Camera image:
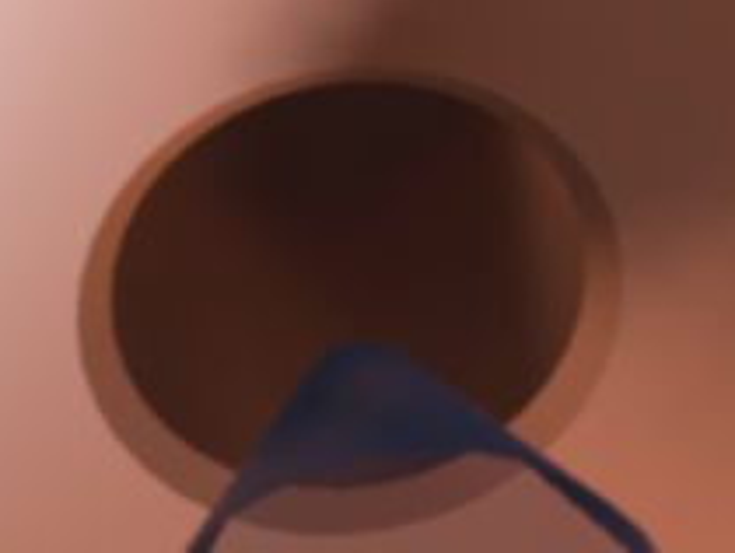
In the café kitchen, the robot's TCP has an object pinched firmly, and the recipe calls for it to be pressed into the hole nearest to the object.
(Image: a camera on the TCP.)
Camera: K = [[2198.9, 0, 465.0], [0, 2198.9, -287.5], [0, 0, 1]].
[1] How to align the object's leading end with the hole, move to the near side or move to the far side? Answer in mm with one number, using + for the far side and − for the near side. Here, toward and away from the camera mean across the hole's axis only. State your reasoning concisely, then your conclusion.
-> Tip at (359, 393), hole at (354, 310)
Gap along the axis ≈ 6.2 mm
Pushed straight in, it lands at (348, 318)
Its miss has a component of 6.9 px to the far side
Scale that way ≈ 16.34 px/mm
Offset = 6.9 / 16.34 = 0.4 mm
Final answer: -0.4

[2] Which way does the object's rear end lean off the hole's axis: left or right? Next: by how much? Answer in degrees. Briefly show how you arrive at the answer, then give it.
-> Tip at (359, 393)
10 mm back along its center line: (380, 524)
If it were straight, that would be at (379, 532)
The difference has a component of 2.0 px right
At about 22.43 px/mm, that's 2.0 / 22.43 = 0.1 mm
Its rear end leans asin(0.1 / 10) = 1° that way, so its tip points left
Final answer: right, 1°

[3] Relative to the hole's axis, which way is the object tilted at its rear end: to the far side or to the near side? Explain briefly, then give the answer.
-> If it were straight, the object would be seen about 37° from end-on
It's seen about 35° from end-on
Its rear end leans 37 - 35 = 2° to the near side, so its tip points to the far side
Final answer: near side

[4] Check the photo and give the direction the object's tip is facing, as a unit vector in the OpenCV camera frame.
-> [-0.14, -0.29, 0.95]

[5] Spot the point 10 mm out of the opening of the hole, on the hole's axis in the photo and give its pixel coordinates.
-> (373, 434)
